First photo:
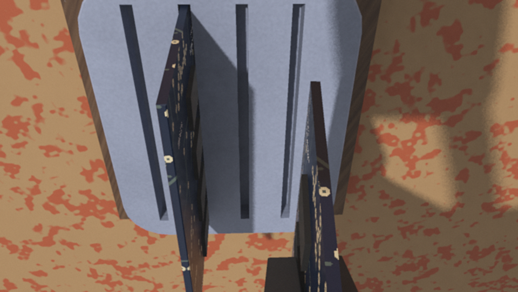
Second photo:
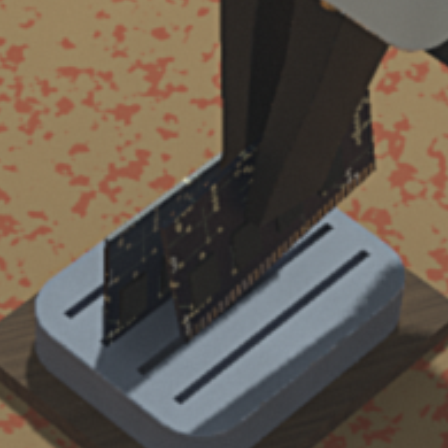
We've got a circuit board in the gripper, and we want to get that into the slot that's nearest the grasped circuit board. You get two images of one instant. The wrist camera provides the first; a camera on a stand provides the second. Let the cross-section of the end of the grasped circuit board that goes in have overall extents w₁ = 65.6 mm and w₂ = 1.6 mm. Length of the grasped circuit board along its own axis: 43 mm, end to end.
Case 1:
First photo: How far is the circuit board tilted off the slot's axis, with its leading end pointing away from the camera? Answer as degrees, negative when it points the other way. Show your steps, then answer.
Leading end at (301, 201)
10 mm back along its center line: (303, 242)
If it were straight, that would be at (306, 238)
The difference has a component of 4.2 px further from the camera
At about 3.25 px/mm, that's 4.2 / 3.25 = 1.3 mm
Its back end leans asin(1.3 / 10) = 7° that way, so its leading end points nearer to the camera
Final answer: -7

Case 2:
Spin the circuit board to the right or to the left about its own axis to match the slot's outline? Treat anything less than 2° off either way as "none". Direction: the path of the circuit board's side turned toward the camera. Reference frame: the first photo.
none

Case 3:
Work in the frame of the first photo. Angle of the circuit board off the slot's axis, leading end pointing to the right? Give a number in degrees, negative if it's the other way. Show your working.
Leading end at (301, 201)
10 mm back along its center line: (303, 242)
If it were straight, that would be at (306, 238)
The difference has a component of 4.3 px to the left
At about 5.07 px/mm, that's 4.3 / 5.07 = 0.8 mm
Its back end leans asin(0.8 / 10) = 5° that way, so its leading end points to the right
Final answer: 5

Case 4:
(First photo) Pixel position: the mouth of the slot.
(290, 130)

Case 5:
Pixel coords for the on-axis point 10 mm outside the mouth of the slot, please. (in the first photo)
(294, 155)

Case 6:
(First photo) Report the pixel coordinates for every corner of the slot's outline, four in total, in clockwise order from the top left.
(292, 4), (305, 4), (289, 217), (280, 217)

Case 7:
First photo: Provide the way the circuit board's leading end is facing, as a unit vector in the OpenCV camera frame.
[0.03, -0.73, 0.68]

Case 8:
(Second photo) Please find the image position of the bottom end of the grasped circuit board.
(280, 254)

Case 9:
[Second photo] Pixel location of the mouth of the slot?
(274, 325)

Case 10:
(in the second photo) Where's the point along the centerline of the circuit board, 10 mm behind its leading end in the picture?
(276, 227)

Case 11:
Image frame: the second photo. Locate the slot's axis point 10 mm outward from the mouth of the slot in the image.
(276, 297)

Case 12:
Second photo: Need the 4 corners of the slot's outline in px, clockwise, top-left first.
(173, 398), (362, 249), (370, 255), (181, 404)

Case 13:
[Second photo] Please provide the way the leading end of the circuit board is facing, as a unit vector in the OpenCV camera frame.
[0.09, 0.59, 0.80]

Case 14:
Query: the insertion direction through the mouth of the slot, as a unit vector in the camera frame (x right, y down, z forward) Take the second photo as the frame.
[-0.05, 0.64, 0.77]

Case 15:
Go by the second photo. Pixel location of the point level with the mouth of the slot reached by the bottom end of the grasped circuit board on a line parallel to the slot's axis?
(274, 324)

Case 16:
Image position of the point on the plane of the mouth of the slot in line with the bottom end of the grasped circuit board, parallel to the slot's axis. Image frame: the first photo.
(290, 129)

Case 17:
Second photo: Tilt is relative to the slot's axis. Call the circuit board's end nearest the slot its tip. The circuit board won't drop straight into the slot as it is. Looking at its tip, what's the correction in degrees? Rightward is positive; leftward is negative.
-8°

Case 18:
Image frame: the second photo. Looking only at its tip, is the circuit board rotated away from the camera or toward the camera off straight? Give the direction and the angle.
Away from the camera, 4°
